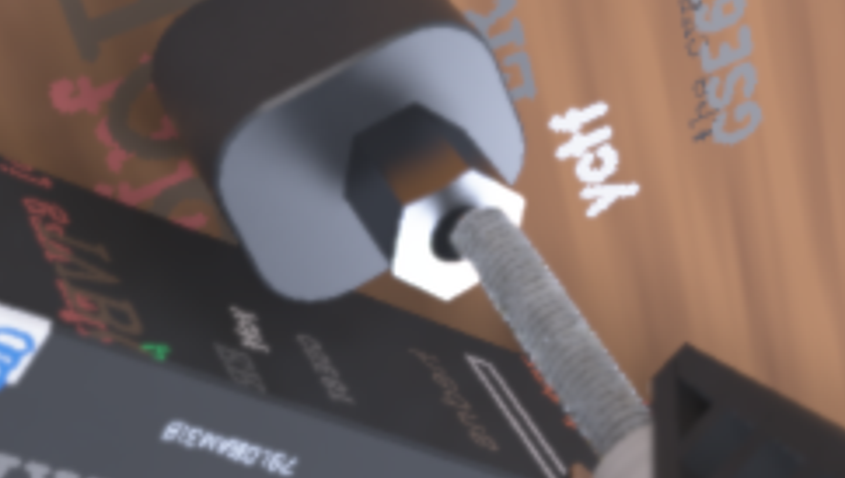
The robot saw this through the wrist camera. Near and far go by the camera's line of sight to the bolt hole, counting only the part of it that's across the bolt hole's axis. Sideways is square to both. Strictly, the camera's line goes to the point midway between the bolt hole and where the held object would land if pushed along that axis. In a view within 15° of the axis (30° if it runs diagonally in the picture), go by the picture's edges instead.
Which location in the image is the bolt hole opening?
(459, 236)

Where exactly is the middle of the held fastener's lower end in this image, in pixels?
(479, 225)

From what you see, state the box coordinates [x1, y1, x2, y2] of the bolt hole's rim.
[426, 206, 491, 265]

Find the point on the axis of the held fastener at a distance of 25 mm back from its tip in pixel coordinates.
(618, 426)

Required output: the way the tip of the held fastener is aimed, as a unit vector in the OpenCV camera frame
[-0.51, -0.63, 0.58]

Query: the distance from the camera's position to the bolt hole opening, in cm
18.3 cm

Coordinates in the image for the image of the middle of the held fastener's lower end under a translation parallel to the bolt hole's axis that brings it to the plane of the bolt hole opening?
(475, 220)

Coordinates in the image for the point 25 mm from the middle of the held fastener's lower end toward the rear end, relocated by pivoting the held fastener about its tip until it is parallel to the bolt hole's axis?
(599, 382)

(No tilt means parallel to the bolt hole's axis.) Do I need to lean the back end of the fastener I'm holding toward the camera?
Yes.

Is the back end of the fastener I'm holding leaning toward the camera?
No.

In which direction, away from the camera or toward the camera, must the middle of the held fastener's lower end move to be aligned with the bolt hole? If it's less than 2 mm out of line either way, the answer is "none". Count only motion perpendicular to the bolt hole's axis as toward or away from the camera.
none
